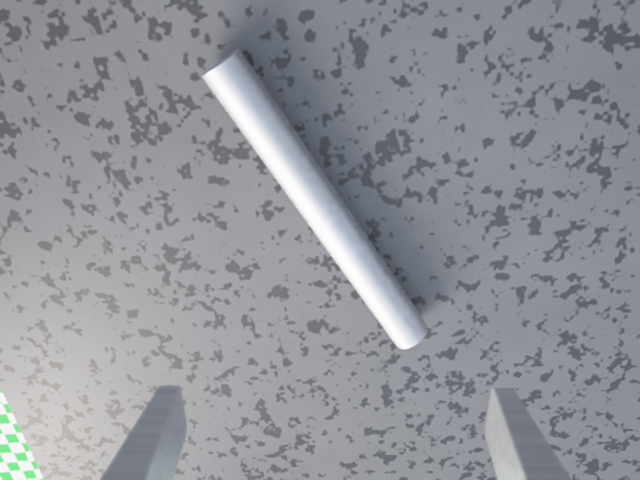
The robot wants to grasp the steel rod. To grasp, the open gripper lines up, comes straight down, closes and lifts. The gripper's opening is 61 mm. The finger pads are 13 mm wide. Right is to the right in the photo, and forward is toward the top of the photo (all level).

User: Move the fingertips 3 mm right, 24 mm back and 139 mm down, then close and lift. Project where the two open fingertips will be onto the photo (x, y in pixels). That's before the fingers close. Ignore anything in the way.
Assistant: (270, 217) and (412, 217)

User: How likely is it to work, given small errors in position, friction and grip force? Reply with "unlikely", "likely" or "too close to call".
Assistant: too close to call
